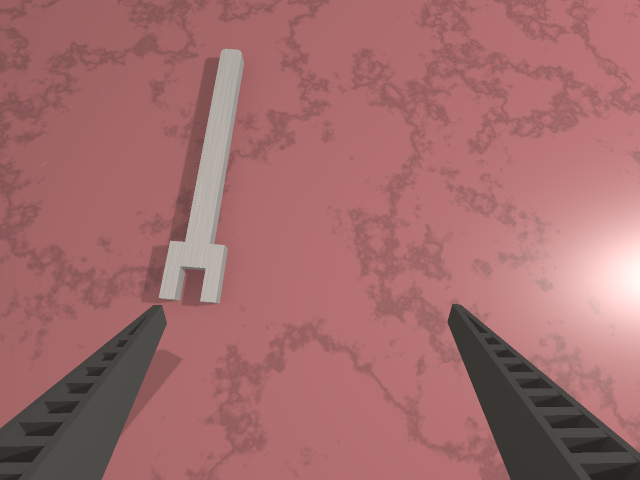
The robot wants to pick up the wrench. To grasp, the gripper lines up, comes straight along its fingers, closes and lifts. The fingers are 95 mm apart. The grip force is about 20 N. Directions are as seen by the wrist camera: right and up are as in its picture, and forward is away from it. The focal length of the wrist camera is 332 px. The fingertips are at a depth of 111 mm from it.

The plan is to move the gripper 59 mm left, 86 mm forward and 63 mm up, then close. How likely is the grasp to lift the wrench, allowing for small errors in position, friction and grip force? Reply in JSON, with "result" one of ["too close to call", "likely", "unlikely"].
{"result": "likely"}
